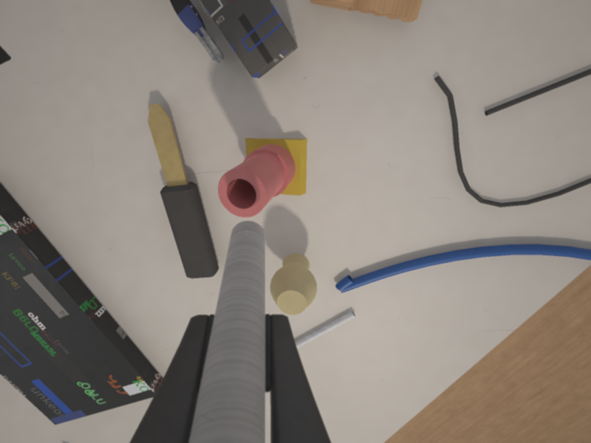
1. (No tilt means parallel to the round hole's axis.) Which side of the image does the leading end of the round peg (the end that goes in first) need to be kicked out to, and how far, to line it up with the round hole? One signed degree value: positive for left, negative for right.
-18°
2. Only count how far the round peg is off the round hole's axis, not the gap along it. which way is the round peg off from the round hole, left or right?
right
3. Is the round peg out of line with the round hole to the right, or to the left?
right
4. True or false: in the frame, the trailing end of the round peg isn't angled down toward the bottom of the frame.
False
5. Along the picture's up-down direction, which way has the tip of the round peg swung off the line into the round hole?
Upward
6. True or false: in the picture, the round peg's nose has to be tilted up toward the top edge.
False
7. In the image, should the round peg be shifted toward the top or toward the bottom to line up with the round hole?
Toward the top
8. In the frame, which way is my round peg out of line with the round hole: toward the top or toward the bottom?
bottom
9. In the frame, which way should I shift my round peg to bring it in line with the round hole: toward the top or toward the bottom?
top
